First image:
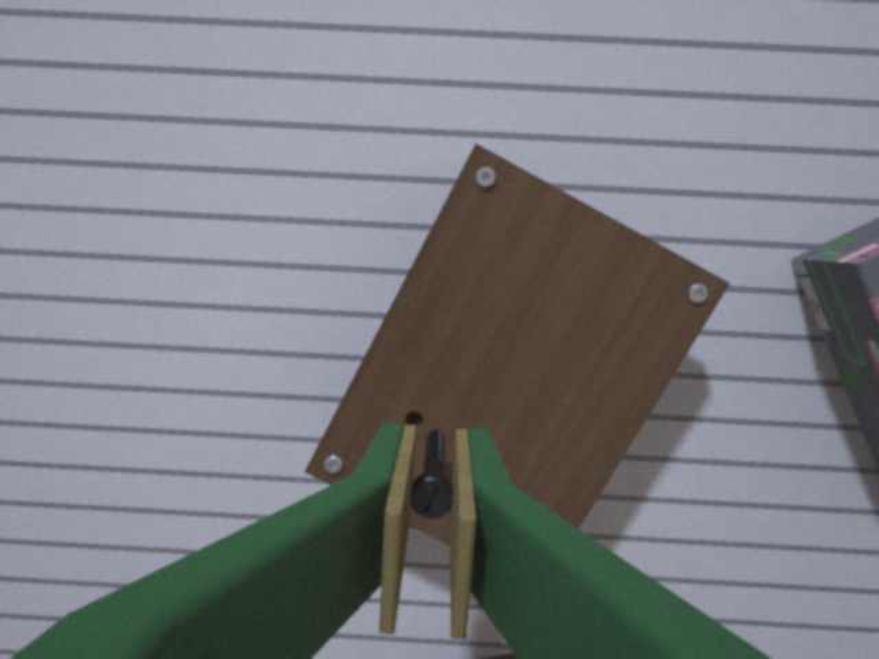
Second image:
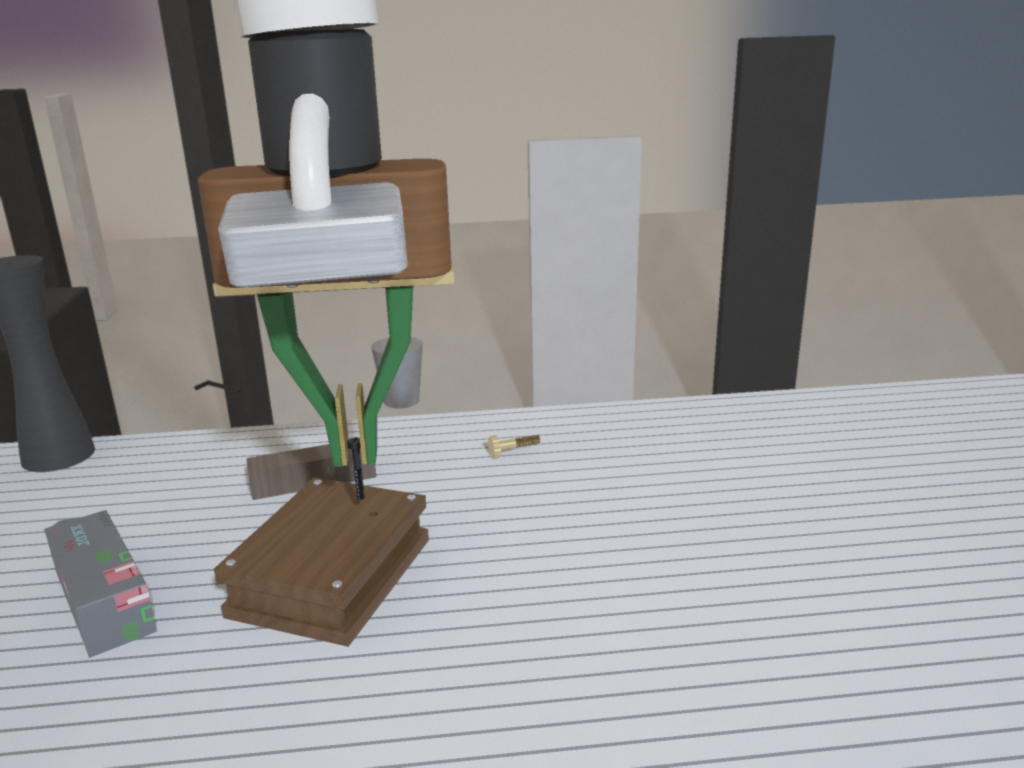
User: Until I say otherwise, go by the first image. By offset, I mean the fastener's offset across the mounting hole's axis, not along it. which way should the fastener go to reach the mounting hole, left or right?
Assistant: left
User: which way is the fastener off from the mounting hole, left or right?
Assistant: right
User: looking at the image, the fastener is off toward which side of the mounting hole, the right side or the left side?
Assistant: the right side
